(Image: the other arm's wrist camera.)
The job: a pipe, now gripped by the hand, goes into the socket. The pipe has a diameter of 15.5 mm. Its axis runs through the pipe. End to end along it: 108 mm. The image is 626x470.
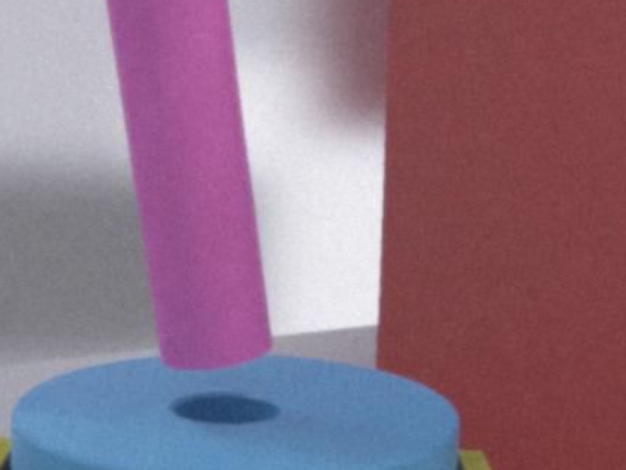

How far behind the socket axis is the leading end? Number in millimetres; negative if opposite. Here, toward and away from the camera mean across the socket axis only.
-5
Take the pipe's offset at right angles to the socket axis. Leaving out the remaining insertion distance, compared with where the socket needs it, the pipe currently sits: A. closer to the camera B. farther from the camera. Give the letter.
A
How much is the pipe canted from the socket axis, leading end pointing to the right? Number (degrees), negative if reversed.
9
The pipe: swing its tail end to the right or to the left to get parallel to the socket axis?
Right
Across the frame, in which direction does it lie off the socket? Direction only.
left
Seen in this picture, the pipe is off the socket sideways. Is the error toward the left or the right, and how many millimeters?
Toward the left, 2 mm
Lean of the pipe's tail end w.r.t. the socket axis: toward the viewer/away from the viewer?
Toward
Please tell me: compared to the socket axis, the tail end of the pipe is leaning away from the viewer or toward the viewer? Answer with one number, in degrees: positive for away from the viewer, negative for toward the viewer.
-4
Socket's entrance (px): [226, 406]
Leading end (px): [217, 351]
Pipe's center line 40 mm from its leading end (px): [175, 57]
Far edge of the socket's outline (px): [227, 392]
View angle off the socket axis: 74°
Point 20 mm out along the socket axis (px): [230, 270]
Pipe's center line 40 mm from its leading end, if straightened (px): [223, 57]
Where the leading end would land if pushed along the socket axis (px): [215, 417]
